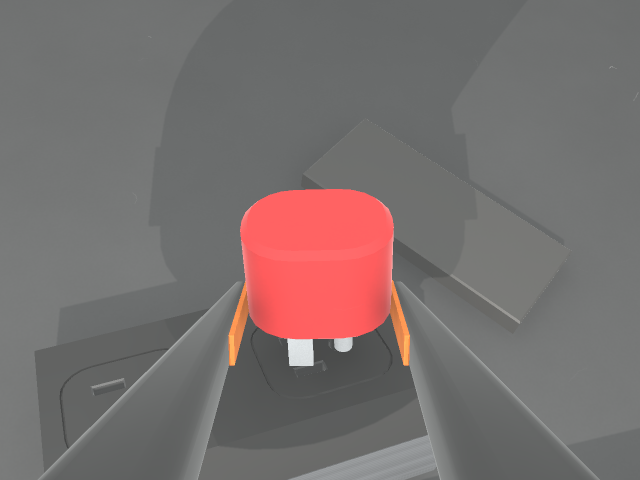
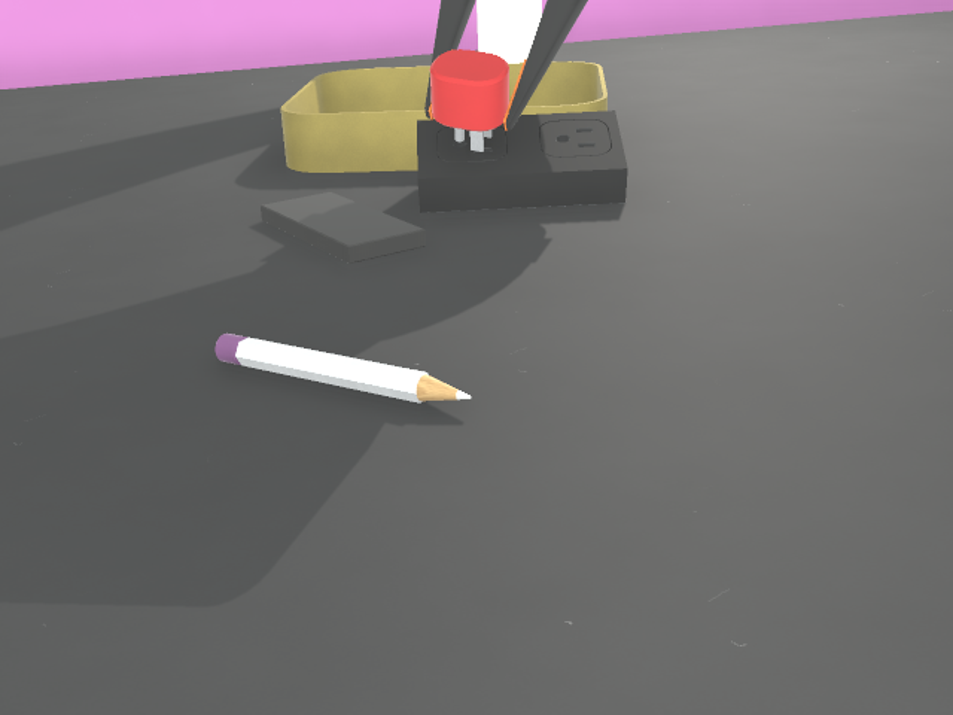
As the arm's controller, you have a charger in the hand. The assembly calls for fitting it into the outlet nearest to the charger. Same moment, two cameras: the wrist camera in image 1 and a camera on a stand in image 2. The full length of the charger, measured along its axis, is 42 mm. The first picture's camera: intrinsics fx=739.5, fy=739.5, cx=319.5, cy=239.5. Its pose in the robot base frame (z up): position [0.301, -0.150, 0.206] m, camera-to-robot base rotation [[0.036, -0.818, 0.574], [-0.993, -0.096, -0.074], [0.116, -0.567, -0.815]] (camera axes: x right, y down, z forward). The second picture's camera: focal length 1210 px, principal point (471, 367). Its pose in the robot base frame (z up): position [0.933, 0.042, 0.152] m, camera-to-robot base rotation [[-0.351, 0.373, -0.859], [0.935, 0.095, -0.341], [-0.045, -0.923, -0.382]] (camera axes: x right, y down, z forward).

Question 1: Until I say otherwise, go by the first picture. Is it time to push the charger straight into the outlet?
No. Twist the charger 20.6° counterclockwise, as seen from its tail end. Then slide it straight in.
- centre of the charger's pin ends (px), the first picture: (321, 347)
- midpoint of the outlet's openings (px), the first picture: (320, 348)
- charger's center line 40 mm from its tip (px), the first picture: (316, 223)
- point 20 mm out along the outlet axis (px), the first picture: (319, 289)
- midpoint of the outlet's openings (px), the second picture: (471, 142)
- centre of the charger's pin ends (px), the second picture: (471, 142)
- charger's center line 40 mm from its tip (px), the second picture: (469, 68)
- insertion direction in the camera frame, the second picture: [0.04, 0.71, 0.70]
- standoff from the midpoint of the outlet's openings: 0.3 mm
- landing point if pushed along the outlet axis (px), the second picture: (471, 142)
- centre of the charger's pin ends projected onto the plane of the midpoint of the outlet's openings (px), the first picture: (321, 348)
